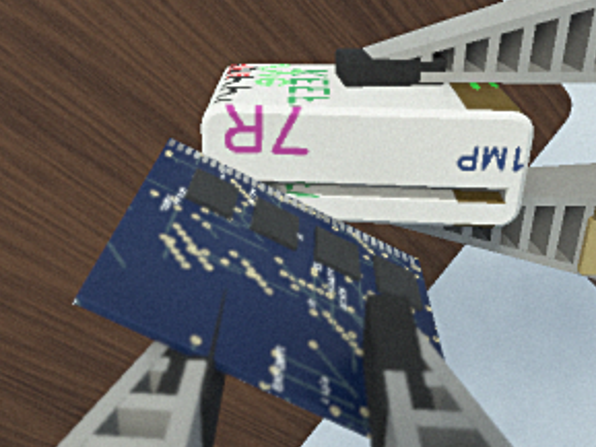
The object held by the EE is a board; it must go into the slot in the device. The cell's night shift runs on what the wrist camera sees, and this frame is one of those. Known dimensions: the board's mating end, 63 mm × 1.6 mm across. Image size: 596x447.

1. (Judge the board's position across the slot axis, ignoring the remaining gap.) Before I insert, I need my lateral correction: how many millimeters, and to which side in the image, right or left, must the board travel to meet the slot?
15.8 mm, right
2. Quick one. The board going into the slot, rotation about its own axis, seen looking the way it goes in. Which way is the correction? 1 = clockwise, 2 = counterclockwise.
2
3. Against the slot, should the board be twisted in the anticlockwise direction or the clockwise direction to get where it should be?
anticlockwise
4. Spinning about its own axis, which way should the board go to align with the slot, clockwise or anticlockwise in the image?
It should go anticlockwise.
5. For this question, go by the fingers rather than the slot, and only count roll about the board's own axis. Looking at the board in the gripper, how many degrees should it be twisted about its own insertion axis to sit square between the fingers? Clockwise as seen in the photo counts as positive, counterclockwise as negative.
-26°
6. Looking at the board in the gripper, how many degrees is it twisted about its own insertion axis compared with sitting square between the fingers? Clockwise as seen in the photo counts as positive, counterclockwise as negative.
26°
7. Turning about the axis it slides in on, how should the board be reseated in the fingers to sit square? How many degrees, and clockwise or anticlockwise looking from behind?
26 degrees anticlockwise
